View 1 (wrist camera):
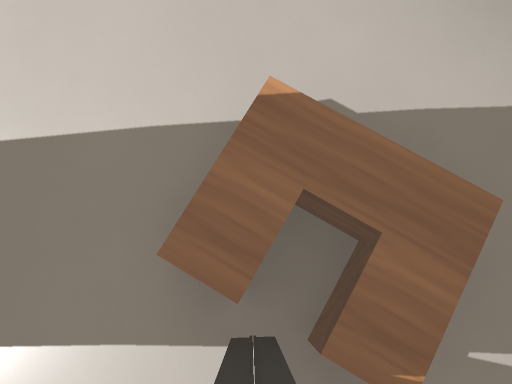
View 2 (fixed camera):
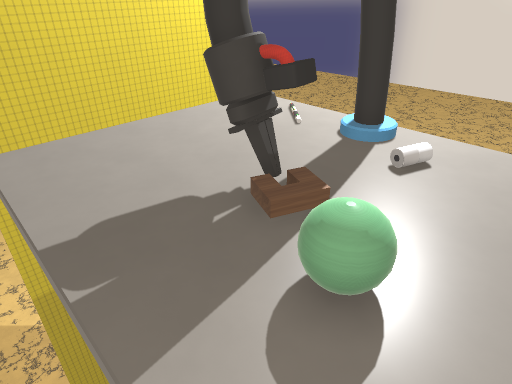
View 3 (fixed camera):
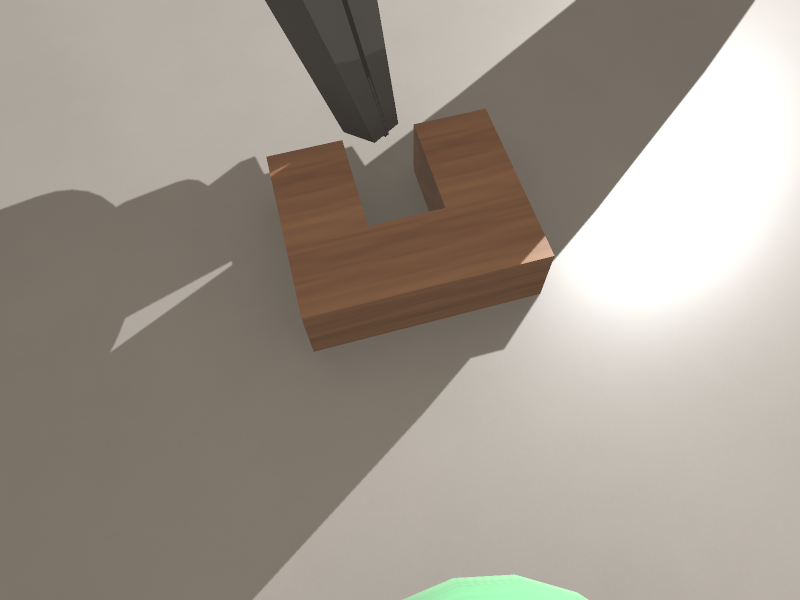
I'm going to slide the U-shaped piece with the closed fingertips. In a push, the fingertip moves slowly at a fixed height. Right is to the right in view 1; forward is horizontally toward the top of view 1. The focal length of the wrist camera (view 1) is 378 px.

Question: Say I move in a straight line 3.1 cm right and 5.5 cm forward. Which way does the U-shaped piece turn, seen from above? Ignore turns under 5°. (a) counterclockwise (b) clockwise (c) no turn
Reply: c

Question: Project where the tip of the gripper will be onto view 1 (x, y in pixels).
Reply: (358, 165)

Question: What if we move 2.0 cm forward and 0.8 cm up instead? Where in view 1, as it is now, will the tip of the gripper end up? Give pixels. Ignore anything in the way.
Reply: (254, 286)

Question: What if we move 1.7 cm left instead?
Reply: (189, 364)

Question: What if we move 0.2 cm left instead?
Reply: (244, 364)
